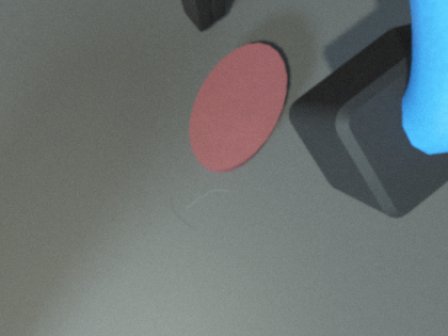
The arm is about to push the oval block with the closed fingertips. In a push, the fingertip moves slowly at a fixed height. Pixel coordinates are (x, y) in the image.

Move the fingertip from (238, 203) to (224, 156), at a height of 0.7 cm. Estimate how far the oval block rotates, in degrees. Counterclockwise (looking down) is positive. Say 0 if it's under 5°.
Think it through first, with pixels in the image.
In the image, it goes mostly up.
The center of mass is at (238, 109).
The push's line passes left of the center of mass.
Pushing up, left of the center of mass, turns it clockwise.
Answer: -10
